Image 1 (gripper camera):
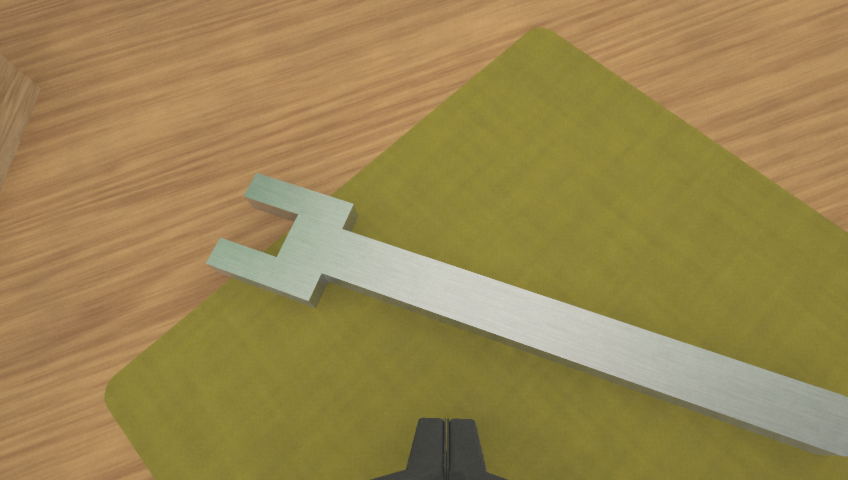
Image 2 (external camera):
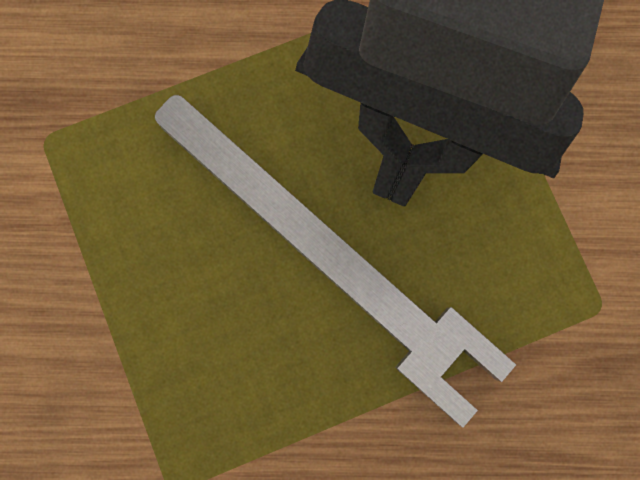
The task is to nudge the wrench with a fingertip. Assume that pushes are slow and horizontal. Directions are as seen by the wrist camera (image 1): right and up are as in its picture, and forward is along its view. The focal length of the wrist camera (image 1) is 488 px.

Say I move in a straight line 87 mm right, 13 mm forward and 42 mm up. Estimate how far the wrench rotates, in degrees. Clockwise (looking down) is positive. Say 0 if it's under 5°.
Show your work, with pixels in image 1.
The push goes from (446, 443) to (683, 315).
In image 1, it goes mostly right.
The center of mass is at (481, 305).
The push's line passes below the center of mass.
Pushing right, below the center of mass, turns it counterclockwise.
Answer: -16
